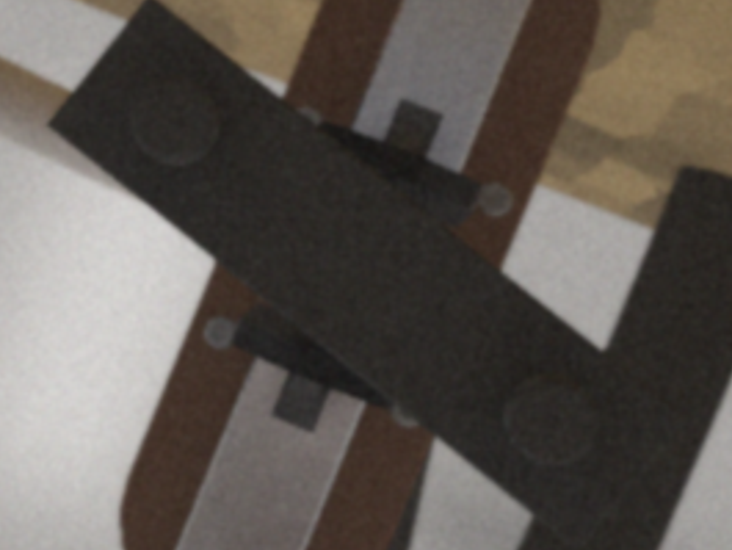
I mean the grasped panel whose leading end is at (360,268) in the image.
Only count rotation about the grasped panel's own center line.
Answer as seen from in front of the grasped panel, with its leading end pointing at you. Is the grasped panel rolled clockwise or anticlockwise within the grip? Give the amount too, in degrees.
clockwise, 16 deg
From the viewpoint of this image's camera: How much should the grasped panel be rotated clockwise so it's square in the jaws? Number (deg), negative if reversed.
-16
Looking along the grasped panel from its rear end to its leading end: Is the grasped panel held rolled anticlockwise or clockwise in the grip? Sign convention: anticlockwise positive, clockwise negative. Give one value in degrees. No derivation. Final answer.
16
